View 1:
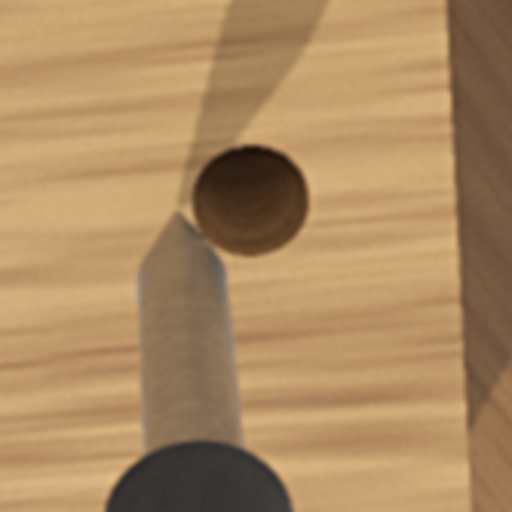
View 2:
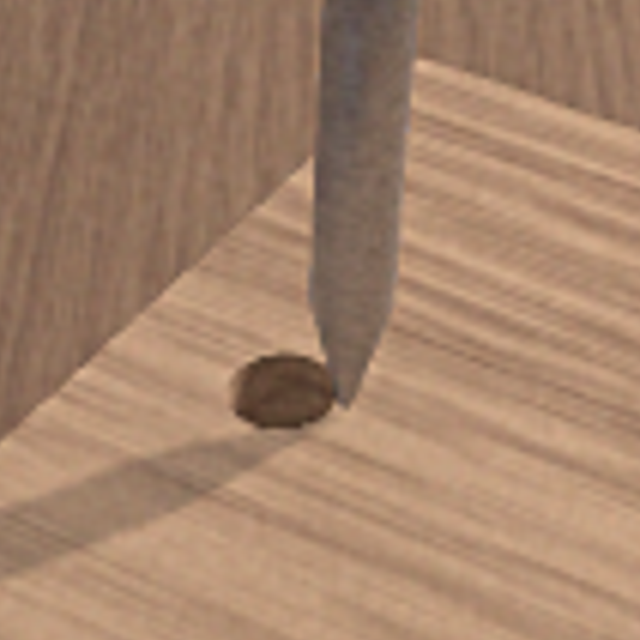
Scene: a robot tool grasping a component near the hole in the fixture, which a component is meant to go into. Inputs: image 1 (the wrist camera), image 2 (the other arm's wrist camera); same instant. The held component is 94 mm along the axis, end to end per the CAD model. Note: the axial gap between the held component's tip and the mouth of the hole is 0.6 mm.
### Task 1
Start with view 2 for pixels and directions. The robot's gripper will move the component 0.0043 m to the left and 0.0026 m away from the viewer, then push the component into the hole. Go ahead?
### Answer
No. Tilt the component's rear end 6° to the left and 6° toward the viewer, pivoting on its leading end. Then make that move, and guide it straight in.
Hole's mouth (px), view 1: [250, 201]
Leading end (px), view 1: [177, 216]
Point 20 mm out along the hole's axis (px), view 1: [271, 306]
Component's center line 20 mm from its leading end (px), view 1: [188, 367]
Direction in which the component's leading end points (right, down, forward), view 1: [-0.03, -0.44, 0.90]
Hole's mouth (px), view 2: [283, 391]
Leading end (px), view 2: [344, 405]
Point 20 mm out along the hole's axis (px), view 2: [262, 161]
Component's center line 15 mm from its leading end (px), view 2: [356, 222]
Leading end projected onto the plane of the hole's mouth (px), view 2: [345, 412]
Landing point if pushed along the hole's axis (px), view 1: [177, 213]
